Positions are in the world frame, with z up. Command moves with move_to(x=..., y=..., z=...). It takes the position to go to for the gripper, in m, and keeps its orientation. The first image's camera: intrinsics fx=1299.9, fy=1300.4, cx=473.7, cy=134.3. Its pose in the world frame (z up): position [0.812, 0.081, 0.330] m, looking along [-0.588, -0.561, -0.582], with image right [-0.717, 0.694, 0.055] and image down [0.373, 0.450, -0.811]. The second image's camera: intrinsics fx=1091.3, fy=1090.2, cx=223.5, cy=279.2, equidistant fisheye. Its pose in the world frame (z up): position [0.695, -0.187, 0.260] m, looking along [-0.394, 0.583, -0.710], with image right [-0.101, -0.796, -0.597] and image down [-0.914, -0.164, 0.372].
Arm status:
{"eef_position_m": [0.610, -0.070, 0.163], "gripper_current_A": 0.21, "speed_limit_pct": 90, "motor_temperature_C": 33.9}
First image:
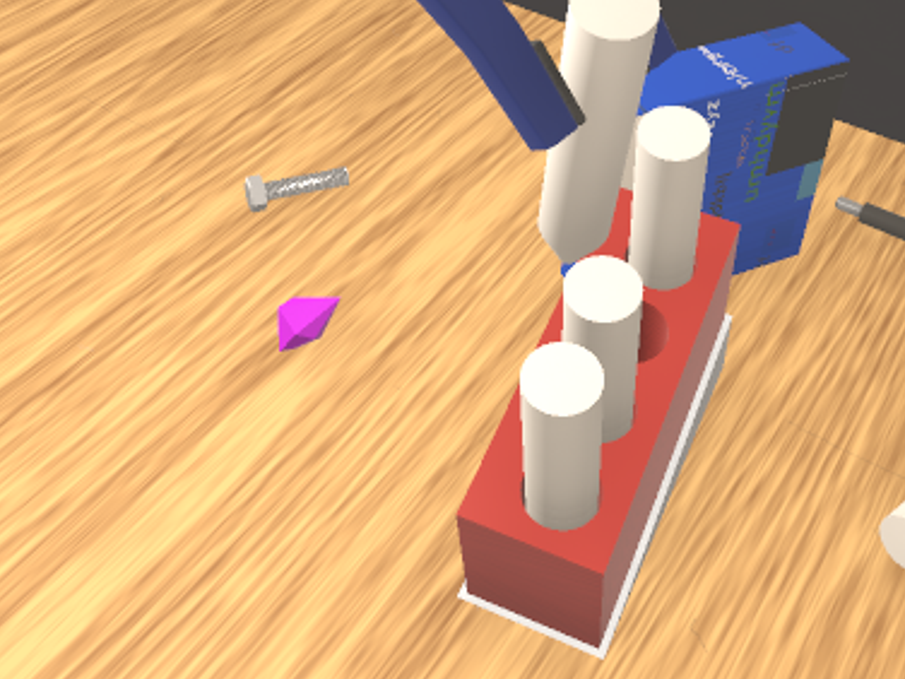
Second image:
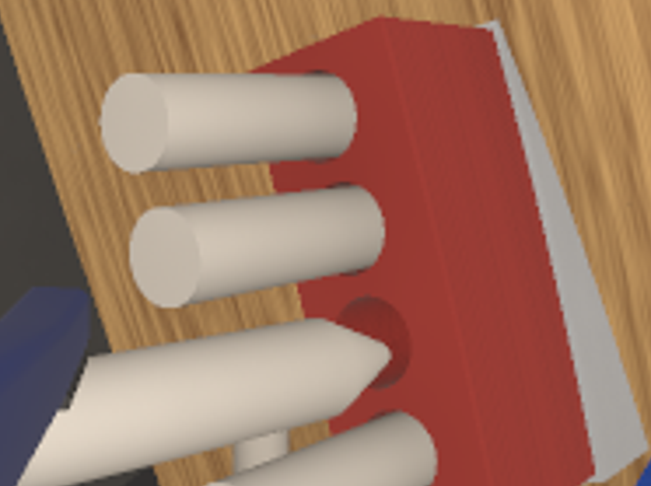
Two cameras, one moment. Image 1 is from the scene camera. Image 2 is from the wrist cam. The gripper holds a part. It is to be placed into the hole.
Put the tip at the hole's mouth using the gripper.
move_to(x=0.598, y=-0.054, z=0.139)
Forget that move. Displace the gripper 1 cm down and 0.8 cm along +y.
move_to(x=0.610, y=-0.062, z=0.153)
